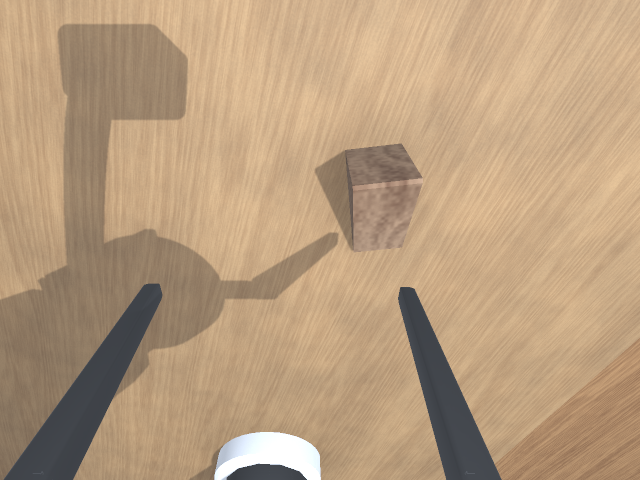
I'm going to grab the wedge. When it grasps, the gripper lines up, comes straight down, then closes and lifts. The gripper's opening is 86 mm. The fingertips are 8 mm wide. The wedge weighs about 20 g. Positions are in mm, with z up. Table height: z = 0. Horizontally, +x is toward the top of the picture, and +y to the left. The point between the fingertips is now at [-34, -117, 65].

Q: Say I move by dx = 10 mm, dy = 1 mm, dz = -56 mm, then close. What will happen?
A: A finger hits the wedge on the way in.
